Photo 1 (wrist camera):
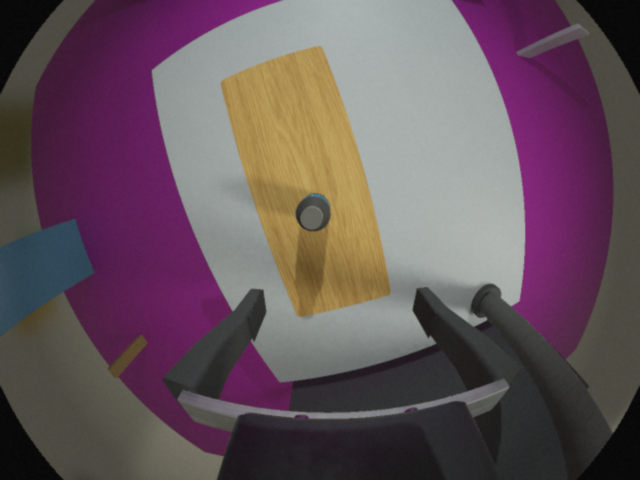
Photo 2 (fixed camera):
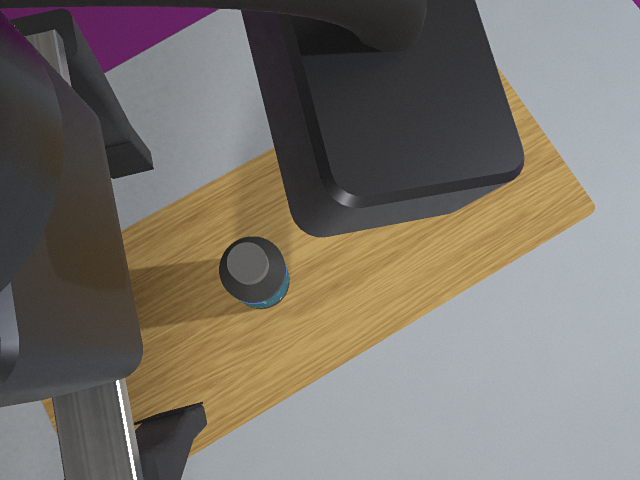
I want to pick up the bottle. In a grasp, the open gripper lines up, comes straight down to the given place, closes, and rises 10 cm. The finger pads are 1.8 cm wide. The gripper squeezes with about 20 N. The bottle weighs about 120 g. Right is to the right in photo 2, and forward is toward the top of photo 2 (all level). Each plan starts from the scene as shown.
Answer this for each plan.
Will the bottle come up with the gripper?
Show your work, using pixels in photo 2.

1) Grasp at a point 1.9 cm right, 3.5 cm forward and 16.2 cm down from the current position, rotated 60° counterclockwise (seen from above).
Open fingertips: [181, 246] and [317, 283]
Their height above the table: 9.0 cm
Way in: clear.
The fingers overlap it by 1.4 cm from their tips.
Width at the pads: 2.7 cm
Once gripped, the pads press on it head-on.
Weight: about 120 g
Center of mass: [256, 273], 0.0 cm horizontally from the middle of where it's gripped
The pads can hold that.
Answer: Yes

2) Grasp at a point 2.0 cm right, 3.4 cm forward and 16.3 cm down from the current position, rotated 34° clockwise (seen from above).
Open fingertips: [225, 333] and [275, 201]
Their height above the table: 9.0 cm
Way in: clear.
The fingers overlap it by 1.5 cm from their tips.
Width at the pads: 2.7 cm
Once gripped, the pads press on it head-on.
Weight: about 120 g
Center of mass: [256, 273], 0.1 cm horizontally from the middle of where it's gripped
The pads can hold that.
Answer: Yes
